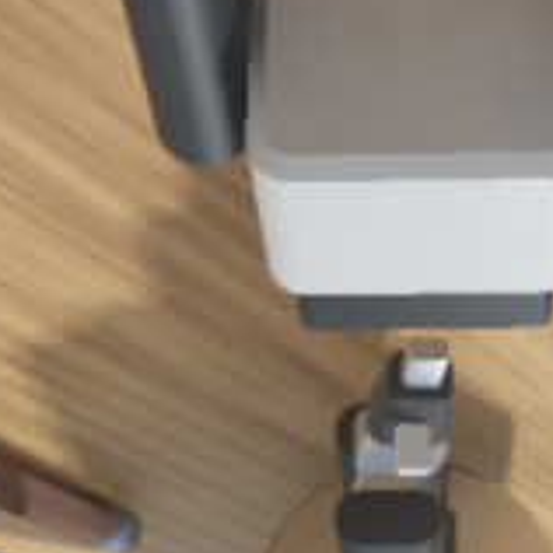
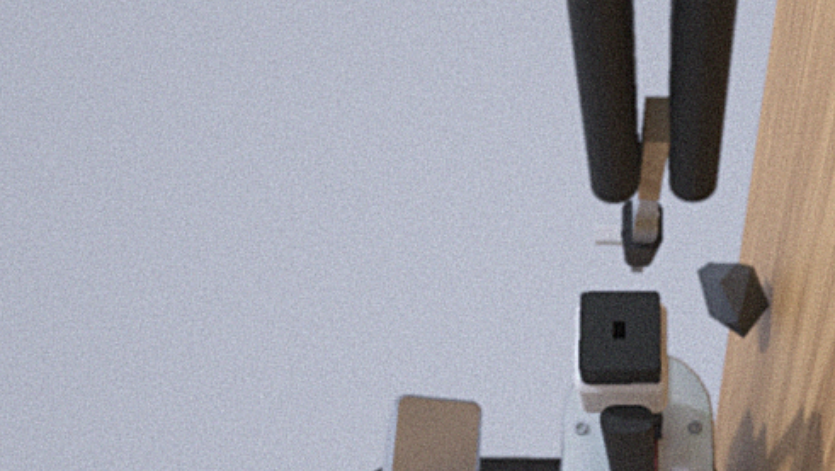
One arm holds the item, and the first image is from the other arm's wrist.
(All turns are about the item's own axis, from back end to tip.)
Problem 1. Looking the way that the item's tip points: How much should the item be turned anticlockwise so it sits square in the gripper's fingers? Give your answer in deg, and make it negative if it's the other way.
+0.2

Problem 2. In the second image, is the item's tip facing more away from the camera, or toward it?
Away
